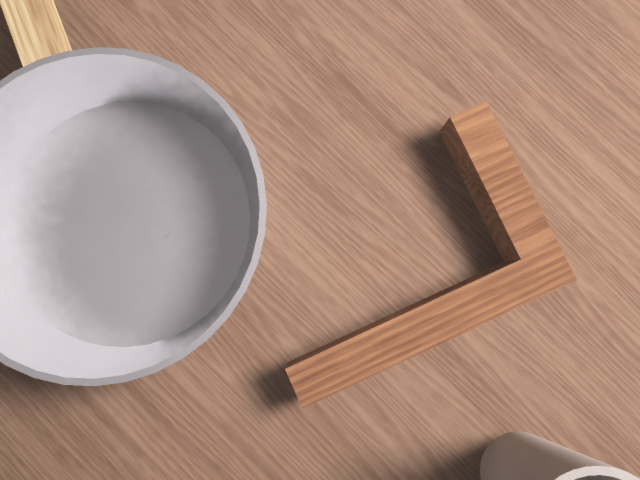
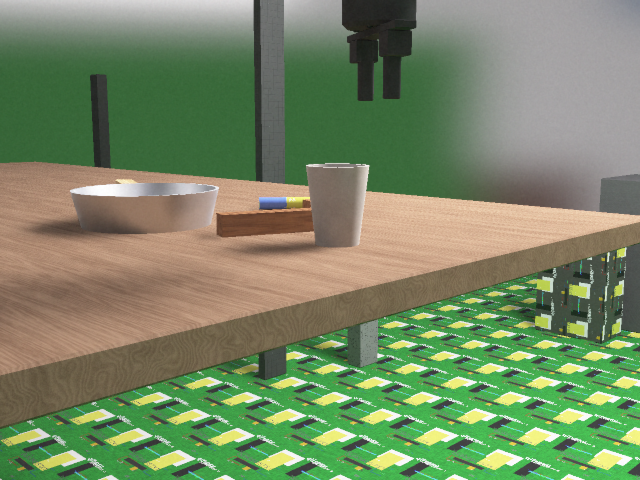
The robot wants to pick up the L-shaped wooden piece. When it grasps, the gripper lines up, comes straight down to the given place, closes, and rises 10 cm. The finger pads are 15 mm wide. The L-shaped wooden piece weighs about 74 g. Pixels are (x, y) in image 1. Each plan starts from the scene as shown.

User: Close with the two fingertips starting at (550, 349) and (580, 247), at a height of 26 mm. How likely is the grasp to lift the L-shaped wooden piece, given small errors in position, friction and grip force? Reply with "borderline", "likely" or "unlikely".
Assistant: unlikely

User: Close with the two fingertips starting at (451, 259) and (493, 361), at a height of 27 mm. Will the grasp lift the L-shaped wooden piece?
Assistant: No

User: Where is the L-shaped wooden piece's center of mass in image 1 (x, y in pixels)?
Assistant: (451, 272)

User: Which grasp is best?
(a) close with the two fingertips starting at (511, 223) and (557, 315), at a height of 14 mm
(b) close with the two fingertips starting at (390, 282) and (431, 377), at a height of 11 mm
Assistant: (b)

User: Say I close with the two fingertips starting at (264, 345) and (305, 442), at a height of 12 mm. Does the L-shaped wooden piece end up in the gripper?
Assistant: No.

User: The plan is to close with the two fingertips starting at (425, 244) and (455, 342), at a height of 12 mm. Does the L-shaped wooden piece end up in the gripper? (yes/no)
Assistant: yes
